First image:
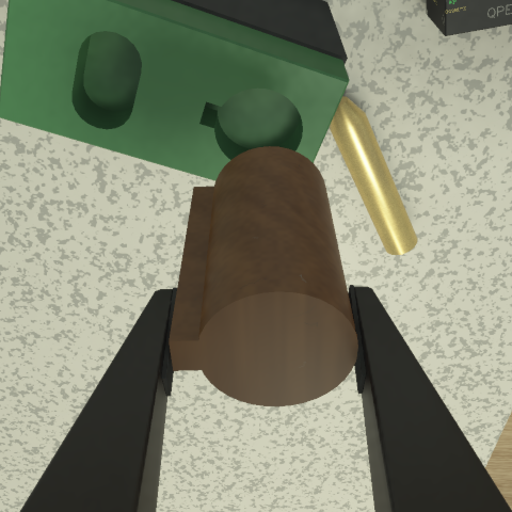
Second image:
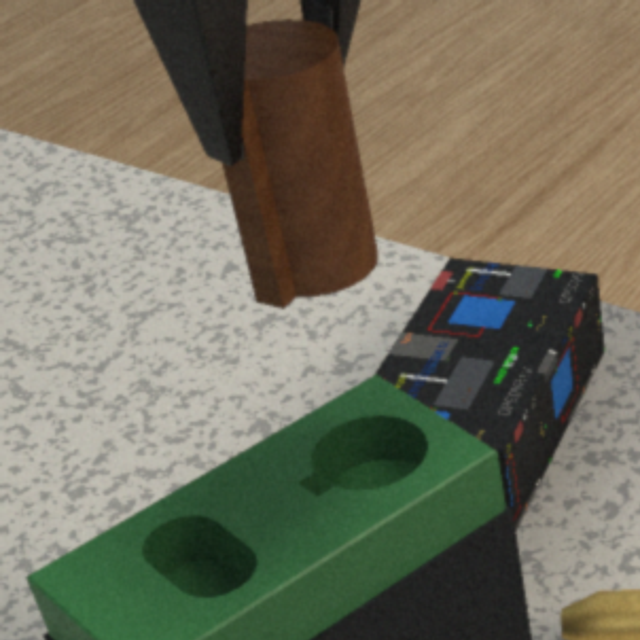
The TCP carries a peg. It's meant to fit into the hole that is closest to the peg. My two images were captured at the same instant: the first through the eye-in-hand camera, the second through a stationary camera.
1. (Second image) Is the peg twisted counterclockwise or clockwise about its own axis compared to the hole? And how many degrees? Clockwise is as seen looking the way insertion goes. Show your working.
Across its leading end, its midline runs from (266, 252) to (368, 274)
Matched to the hole, that would run from (281, 242) to (354, 285)
So it's rolled about 20° counterclockwise
So: Counterclockwise, 20°
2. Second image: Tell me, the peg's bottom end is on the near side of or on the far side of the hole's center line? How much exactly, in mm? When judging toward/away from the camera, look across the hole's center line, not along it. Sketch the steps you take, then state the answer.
The second image: leading end at (317, 263), hole at (369, 451)
The first image: leading end at (269, 197), hole at (258, 130)
Let g be the gap along the axis, d the offset away from the second image's camera, and s the offset to the right in the second image
s ≈ -3.2 mm
In the second image it looks 55.9 mm out along the axis: 0.79 g + 0.62 d = 55.9
In the first image it looks 20.6 mm out along the axis: 0.42 g - 0.61 d + 0.67 s = 20.6
Solving: g = 64.9 mm, d = 7.4 mm
So: Far side, 7.4 mm
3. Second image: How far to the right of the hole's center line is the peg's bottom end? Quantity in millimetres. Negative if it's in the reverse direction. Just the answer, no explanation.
-3.2
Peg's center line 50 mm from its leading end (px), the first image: (275, 305)
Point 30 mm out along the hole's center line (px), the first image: (258, 165)
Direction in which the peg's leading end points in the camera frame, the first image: [-0.02, -0.56, 0.83]
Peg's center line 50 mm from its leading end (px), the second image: (282, 104)
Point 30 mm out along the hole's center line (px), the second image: (352, 374)
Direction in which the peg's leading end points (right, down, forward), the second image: [0.05, 0.76, 0.65]
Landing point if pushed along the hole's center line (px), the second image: (356, 438)
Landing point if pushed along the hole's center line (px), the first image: (268, 113)
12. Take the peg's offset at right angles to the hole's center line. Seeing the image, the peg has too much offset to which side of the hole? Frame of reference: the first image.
The right
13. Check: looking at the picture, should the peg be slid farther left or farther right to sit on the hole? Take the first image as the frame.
Farther left
